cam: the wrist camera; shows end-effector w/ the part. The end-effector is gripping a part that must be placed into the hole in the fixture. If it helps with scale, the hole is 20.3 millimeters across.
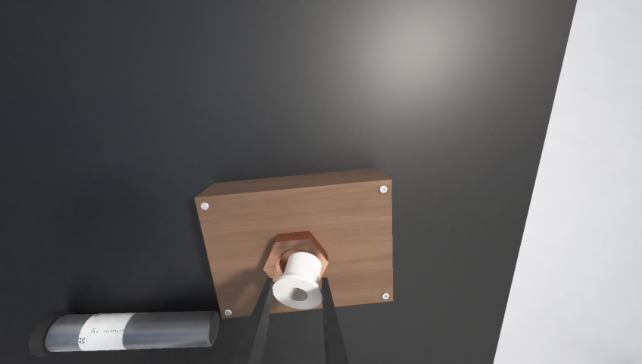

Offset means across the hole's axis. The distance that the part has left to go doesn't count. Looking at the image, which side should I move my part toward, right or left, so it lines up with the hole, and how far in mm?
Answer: Left, 5.2 mm
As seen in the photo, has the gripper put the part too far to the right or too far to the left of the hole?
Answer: It has put it too far to the right.
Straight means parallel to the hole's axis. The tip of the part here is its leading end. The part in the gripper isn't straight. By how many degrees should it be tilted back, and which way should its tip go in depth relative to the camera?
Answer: 19°, tip away from the camera
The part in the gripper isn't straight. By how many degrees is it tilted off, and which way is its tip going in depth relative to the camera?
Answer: 19°, tip toward the camera
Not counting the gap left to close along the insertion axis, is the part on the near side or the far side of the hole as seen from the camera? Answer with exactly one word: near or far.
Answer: near
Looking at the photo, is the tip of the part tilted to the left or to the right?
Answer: To the right.
